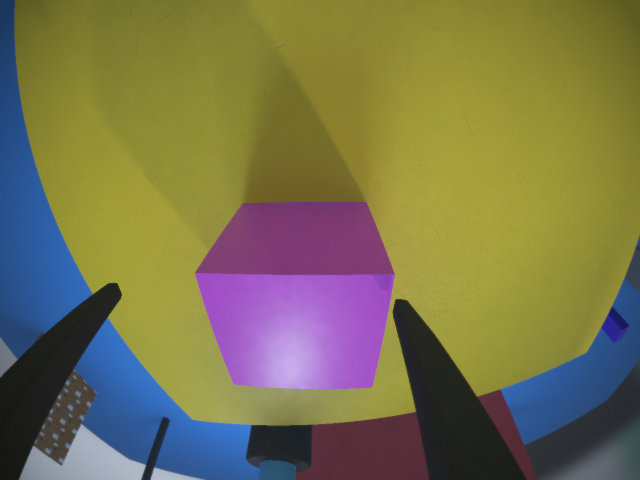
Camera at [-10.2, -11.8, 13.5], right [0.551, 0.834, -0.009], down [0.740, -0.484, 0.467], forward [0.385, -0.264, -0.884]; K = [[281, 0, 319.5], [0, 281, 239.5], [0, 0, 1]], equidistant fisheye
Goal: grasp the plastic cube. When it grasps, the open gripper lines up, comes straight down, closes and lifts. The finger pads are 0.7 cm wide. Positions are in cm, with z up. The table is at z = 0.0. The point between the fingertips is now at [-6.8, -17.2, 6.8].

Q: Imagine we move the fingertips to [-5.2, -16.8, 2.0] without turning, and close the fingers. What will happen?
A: It's held firmly, and lifts cleanly.
